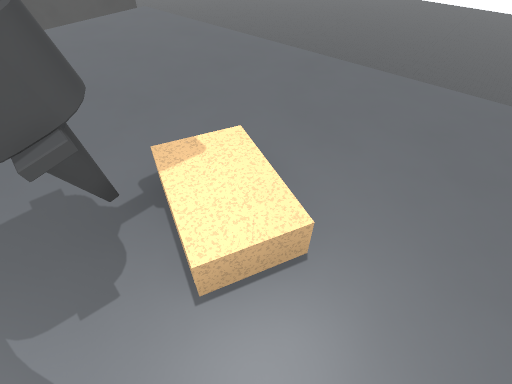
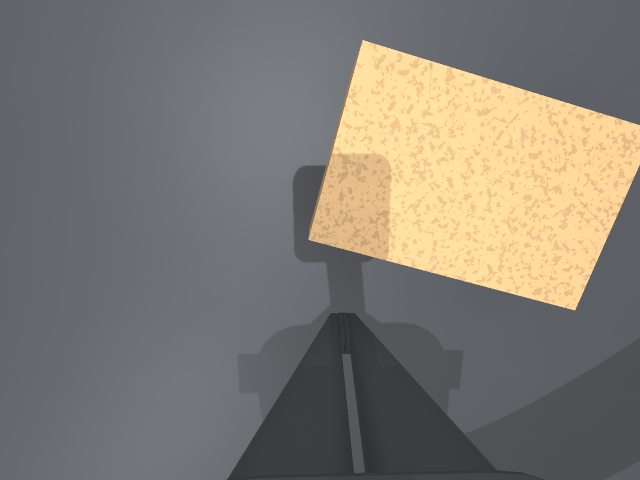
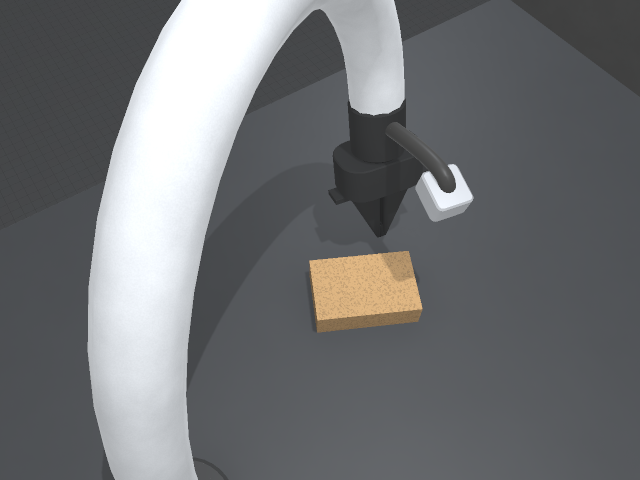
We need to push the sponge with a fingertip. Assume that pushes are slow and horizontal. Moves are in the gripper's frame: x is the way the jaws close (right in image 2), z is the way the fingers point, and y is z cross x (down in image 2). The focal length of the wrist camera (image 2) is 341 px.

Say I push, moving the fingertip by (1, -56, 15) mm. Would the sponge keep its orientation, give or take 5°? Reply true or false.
false
